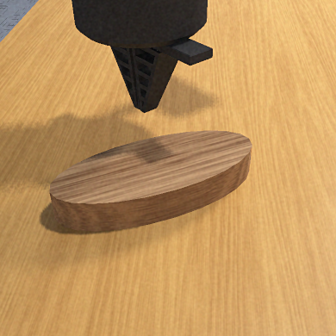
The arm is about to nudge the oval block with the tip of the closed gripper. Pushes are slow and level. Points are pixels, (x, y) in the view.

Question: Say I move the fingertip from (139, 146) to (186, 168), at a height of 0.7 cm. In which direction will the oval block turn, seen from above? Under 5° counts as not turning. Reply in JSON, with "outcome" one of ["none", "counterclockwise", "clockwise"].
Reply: {"outcome": "clockwise"}
